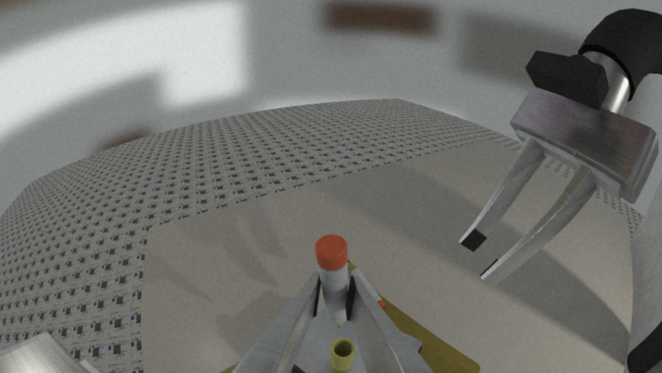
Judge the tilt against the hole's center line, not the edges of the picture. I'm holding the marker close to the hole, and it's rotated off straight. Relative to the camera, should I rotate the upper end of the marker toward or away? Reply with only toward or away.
away

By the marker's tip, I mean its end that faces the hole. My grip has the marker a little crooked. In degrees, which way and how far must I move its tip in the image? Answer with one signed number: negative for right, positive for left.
3°

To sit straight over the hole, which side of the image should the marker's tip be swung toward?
Left

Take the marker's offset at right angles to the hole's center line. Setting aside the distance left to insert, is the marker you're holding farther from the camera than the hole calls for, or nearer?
Farther

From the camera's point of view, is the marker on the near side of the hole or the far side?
The far side.

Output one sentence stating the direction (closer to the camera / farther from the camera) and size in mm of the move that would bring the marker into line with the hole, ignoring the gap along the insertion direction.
Move it 15.2 mm closer to the camera.

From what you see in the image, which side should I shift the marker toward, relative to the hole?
The right

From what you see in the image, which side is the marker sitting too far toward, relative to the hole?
The left
